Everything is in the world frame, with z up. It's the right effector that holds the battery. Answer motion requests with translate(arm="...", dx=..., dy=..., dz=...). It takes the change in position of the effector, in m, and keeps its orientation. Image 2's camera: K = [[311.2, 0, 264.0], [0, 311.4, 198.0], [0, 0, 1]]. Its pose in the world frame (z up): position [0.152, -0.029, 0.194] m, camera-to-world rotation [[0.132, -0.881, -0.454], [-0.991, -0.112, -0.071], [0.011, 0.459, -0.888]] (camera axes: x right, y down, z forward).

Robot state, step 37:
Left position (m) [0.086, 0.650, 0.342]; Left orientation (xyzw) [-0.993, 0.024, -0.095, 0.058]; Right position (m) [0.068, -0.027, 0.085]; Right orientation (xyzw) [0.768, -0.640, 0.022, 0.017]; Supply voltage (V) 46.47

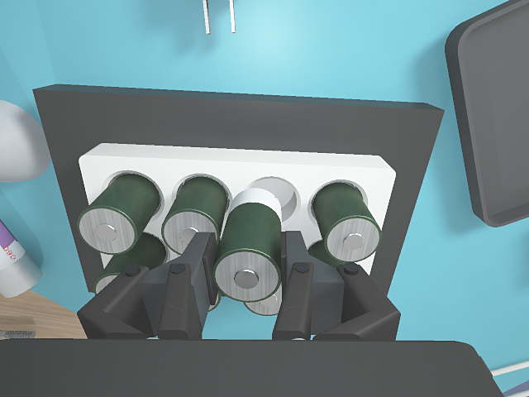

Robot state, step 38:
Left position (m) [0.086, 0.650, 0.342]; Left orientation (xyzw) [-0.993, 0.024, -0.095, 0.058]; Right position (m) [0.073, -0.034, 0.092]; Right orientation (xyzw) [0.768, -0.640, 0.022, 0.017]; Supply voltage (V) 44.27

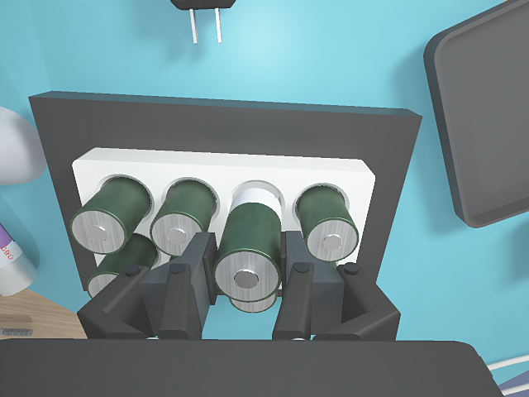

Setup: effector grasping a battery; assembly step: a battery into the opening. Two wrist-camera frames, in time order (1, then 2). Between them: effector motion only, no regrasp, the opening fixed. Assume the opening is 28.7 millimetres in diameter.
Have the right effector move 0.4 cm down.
translate(arm="right", dx=0.000, dy=0.000, dz=-0.004)
